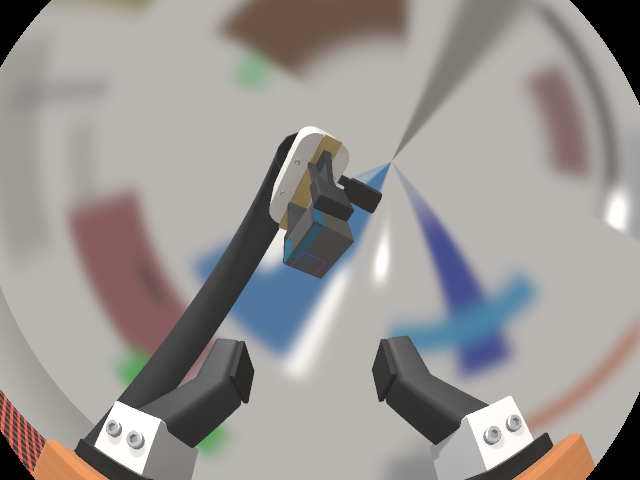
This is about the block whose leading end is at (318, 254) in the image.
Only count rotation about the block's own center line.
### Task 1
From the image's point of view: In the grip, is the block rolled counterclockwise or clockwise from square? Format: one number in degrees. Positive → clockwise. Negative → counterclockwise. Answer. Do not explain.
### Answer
5
